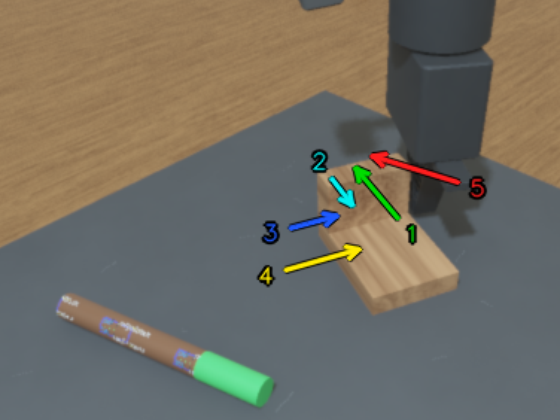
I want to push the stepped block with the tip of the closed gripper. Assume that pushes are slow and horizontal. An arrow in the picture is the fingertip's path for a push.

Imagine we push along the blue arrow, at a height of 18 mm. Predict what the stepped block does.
It slides, and turns clockwise by about 15° (seen from above).

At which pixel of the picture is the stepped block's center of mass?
[377, 230]

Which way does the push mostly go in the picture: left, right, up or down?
right

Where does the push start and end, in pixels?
From [291, 227] to [336, 216]
